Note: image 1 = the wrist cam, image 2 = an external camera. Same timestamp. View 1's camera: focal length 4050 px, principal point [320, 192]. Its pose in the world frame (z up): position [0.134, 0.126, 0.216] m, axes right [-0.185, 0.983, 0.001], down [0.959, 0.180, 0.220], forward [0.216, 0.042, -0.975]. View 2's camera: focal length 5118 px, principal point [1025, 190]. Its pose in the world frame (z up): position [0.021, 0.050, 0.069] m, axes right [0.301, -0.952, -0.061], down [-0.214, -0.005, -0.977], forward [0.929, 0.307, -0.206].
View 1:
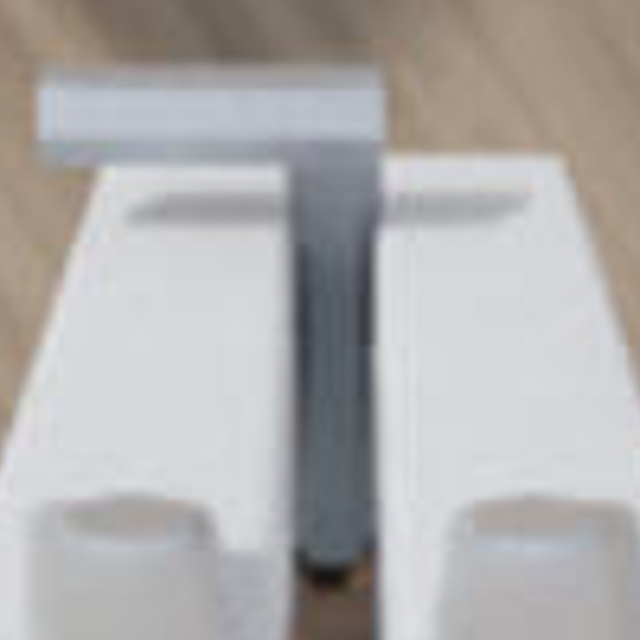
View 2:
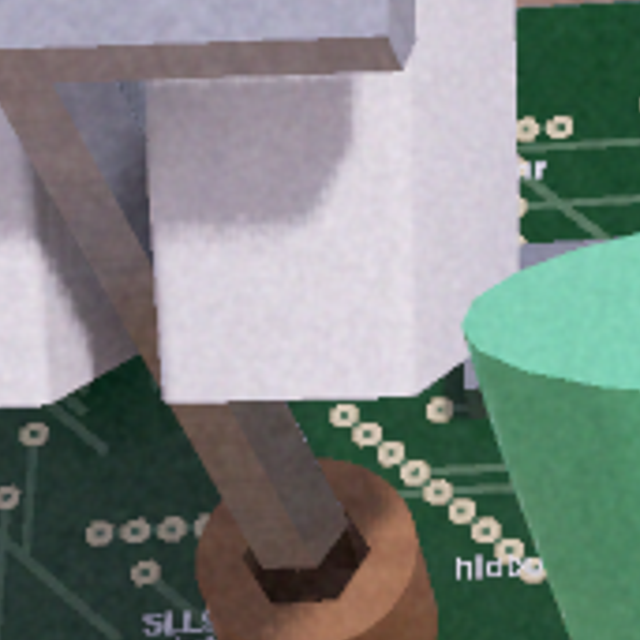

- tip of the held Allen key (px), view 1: [334, 534]
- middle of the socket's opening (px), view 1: [336, 552]
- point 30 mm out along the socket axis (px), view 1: [281, 264]
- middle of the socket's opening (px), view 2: [306, 553]
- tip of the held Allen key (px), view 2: [296, 527]
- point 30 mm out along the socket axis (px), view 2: [172, 122]
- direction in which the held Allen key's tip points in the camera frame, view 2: [0.13, 0.51, 0.85]
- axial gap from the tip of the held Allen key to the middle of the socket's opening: 2.1 mm
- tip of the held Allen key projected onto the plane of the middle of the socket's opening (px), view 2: [305, 553]
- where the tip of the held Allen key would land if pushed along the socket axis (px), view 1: [337, 552]

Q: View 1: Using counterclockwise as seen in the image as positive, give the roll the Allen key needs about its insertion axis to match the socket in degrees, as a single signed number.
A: 5

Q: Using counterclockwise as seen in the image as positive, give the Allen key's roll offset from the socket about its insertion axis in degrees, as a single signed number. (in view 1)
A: -5

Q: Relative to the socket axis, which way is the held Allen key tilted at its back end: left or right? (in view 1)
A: right

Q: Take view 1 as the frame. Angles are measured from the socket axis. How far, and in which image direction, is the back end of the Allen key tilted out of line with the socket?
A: 5° to the right

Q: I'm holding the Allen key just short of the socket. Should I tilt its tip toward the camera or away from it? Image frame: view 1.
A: Away from the camera.

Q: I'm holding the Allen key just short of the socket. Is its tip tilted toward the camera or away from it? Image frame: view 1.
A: Toward the camera.
